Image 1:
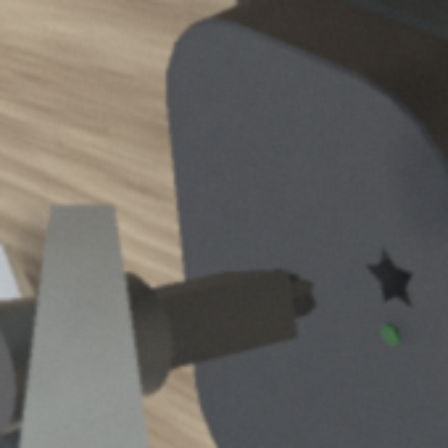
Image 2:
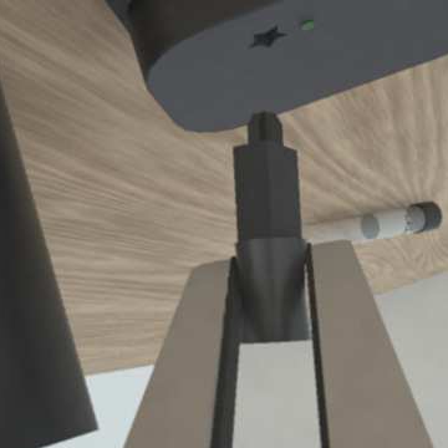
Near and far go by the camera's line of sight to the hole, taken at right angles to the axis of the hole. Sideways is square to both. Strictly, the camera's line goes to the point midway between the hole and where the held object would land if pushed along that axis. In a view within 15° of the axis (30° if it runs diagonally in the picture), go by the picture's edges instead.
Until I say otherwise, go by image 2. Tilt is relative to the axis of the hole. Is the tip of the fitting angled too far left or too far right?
Too far right
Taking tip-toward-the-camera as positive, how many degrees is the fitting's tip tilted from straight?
3 degrees
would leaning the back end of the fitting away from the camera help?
no
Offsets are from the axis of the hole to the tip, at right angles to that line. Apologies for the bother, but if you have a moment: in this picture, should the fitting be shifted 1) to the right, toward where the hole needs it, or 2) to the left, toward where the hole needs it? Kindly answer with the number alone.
1
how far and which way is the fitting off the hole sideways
3.6 mm left
